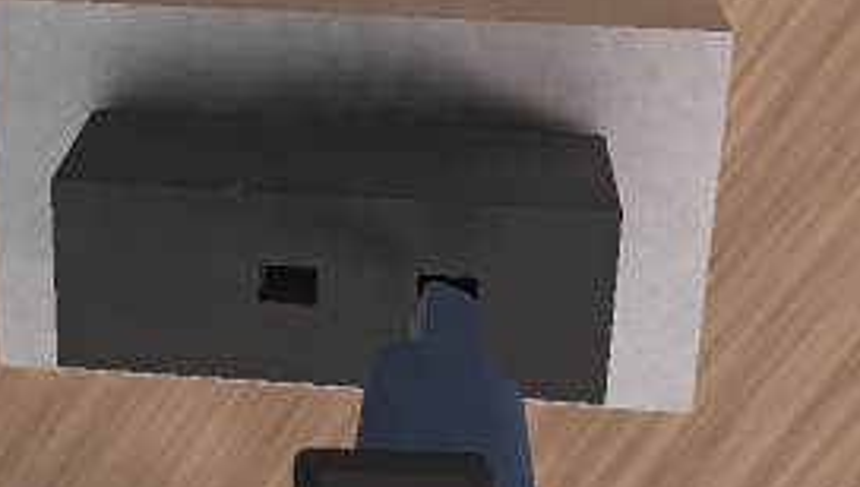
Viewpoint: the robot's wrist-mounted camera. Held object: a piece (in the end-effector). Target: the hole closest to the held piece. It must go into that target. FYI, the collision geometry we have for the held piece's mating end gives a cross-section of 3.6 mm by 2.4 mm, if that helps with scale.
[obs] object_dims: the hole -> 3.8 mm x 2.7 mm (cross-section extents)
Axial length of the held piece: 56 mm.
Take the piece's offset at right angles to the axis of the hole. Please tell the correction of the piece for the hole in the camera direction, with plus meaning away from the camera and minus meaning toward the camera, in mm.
+1.4 mm
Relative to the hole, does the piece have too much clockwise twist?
Yes.
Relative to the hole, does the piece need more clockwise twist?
No.
